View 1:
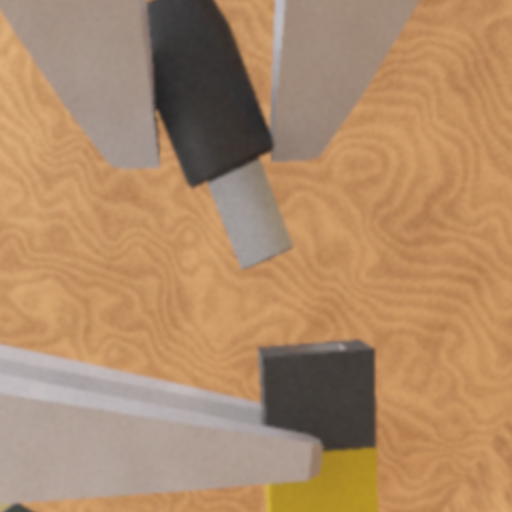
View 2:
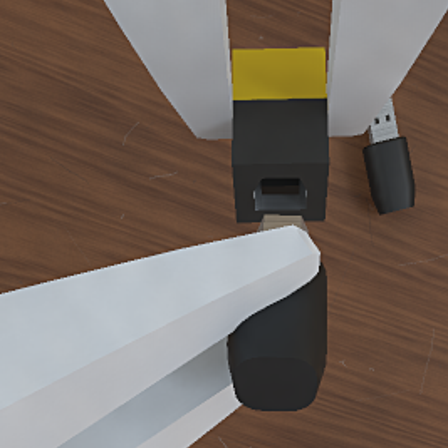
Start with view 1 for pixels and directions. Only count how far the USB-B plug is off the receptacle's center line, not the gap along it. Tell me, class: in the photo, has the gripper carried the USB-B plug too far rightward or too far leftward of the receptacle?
It has carried it too far leftward.
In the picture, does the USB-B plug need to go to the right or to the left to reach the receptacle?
It needs to go to the right.
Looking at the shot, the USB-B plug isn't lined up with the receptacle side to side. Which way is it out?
Left
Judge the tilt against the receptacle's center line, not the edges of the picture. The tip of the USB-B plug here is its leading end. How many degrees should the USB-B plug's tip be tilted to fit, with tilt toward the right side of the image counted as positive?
-19°
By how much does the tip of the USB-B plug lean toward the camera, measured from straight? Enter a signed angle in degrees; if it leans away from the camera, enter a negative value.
-4°
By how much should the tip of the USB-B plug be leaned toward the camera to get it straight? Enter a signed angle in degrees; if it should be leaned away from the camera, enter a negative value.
4°
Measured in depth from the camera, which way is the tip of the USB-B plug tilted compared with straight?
Away from the camera
